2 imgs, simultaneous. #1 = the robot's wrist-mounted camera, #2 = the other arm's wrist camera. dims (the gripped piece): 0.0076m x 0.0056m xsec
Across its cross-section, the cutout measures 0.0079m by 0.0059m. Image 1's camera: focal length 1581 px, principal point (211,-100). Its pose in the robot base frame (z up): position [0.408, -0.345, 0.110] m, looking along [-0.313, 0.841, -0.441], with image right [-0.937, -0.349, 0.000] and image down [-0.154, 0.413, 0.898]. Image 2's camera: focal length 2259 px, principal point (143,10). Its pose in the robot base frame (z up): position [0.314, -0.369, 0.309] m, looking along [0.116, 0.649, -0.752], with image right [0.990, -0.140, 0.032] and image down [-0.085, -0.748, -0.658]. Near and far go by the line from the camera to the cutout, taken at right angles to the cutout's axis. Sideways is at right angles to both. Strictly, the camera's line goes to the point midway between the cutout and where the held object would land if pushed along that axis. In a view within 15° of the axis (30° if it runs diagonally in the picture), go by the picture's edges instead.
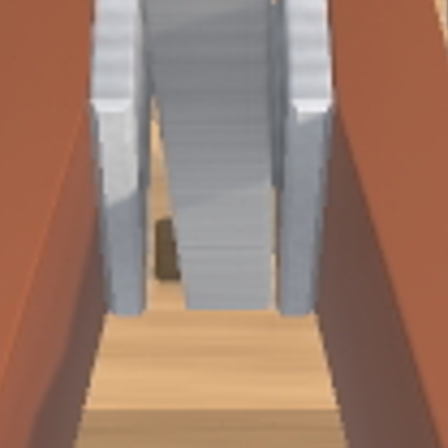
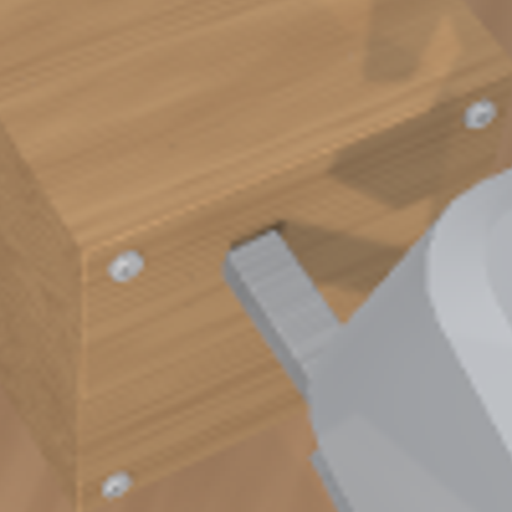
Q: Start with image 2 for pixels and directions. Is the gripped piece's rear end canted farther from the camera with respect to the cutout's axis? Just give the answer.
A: Yes
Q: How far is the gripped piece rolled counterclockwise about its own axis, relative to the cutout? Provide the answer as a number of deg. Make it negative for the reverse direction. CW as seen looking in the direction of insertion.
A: 0
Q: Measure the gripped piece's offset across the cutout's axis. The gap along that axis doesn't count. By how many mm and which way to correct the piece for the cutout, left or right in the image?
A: 1.2 mm right
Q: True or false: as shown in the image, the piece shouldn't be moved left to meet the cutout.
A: True
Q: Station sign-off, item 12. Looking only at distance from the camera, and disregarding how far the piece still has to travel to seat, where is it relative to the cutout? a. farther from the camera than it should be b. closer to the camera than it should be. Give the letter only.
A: b
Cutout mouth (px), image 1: (197,249)
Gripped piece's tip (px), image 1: (227,280)
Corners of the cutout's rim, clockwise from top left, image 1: (154,218), (240,218), (240,281), (153,281)
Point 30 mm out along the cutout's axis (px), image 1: (194,152)
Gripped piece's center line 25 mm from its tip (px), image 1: (220,177)
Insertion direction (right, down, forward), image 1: [0.00, 0.44, 0.90]
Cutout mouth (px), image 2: (255,244)
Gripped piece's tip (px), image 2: (248,251)
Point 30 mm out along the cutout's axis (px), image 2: (383,429)
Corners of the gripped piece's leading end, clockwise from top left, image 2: (224,251), (276,227), (271,250), (219,274)
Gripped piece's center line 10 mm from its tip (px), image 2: (290,314)
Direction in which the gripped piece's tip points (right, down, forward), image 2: [-0.50, -0.72, 0.49]
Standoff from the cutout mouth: 2.3 mm
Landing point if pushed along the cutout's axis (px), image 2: (238,237)
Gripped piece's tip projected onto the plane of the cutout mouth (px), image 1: (227,286)
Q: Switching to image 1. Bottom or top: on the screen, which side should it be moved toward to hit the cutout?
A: top
